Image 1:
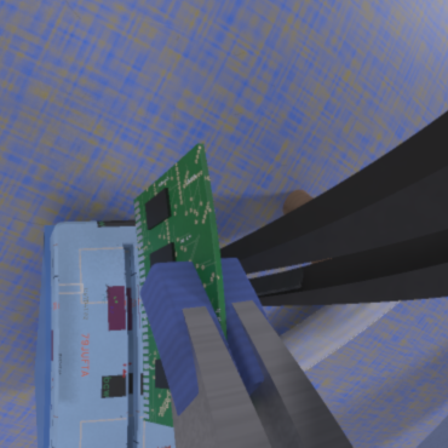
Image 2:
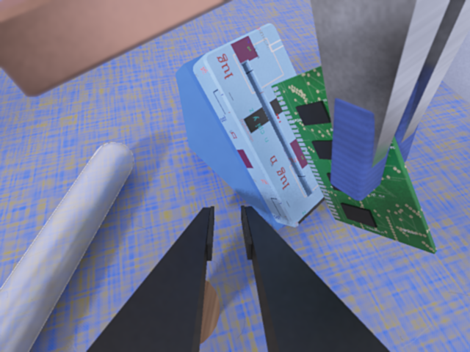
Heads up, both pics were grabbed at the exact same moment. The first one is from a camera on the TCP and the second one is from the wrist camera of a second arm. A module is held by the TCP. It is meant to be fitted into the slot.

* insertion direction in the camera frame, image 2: [-0.46, 0.00, 0.89]
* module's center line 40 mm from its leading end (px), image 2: (399, 162)
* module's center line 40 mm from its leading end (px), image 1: (218, 285)
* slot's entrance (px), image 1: (133, 350)
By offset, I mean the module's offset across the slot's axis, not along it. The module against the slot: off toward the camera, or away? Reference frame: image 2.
away
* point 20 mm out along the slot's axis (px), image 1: (153, 349)
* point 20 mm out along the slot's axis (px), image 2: (314, 127)
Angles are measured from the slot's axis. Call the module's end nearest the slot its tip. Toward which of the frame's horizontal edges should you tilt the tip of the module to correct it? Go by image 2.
Toward the bottom edge
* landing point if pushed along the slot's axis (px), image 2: (290, 157)
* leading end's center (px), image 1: (143, 308)
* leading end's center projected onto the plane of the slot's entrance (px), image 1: (134, 311)
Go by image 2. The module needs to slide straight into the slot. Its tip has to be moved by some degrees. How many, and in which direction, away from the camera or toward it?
7 degrees, toward the camera.
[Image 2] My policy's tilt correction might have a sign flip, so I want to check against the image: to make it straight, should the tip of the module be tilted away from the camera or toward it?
The tip should be tilted toward the camera.
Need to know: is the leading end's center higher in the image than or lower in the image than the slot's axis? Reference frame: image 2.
lower
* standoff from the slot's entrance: 9.7 mm
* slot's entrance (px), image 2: (280, 133)
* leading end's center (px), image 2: (306, 156)
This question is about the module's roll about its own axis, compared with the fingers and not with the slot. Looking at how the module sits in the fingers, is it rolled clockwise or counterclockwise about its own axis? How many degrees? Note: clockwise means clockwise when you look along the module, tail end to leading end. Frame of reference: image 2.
clockwise, 1°
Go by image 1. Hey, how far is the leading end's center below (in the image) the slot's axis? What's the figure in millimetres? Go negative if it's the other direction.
-11.5
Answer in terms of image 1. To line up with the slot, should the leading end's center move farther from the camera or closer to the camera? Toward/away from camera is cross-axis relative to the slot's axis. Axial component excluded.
closer
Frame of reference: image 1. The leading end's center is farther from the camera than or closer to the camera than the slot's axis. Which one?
farther
